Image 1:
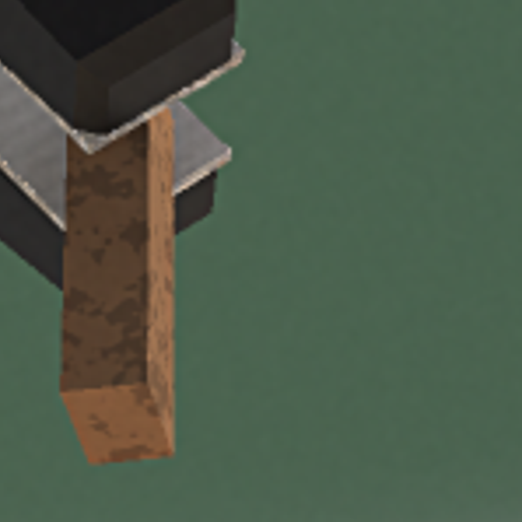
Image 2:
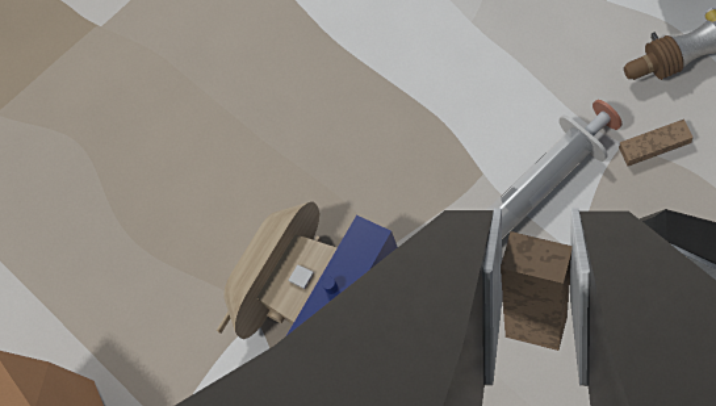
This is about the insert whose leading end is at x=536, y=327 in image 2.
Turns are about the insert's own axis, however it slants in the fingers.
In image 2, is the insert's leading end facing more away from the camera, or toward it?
Away

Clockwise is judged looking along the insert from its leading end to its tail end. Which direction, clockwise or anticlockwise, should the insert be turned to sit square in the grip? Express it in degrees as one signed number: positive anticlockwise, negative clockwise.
-14

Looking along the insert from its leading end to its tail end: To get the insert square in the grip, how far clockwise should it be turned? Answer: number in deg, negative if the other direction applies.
14
